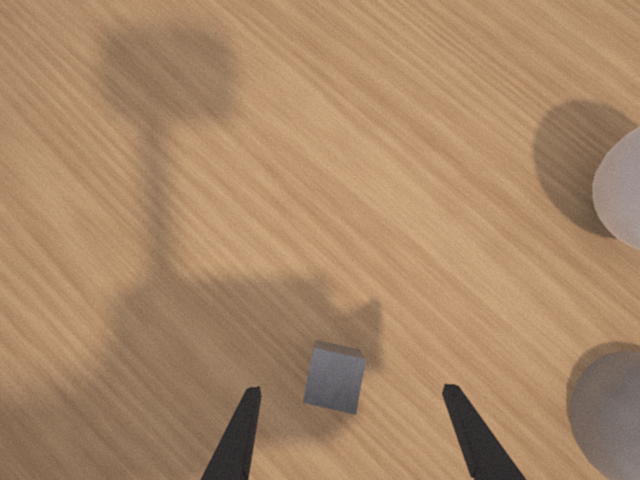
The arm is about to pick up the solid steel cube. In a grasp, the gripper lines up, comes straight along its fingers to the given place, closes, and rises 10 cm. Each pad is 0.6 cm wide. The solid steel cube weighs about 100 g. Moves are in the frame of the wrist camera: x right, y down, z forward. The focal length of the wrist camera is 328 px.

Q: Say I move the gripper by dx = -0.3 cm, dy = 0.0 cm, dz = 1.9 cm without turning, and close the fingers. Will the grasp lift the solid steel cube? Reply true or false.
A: false

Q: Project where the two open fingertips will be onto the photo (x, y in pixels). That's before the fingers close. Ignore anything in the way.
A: [261, 370] and [418, 368]

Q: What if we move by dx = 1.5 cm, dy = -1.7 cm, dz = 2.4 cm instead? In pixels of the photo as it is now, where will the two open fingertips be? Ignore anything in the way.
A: [304, 326] and [456, 324]

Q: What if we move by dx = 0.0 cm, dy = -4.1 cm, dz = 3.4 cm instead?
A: [274, 270] and [415, 268]

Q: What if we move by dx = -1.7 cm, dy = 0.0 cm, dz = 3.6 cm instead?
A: [238, 356] and [378, 354]

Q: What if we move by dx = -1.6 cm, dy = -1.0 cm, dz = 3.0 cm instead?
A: [238, 339] and [384, 337]

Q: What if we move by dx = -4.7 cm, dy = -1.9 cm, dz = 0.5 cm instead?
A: [141, 335] and [315, 332]

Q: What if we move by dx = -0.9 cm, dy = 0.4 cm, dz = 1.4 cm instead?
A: [246, 384] and [408, 381]
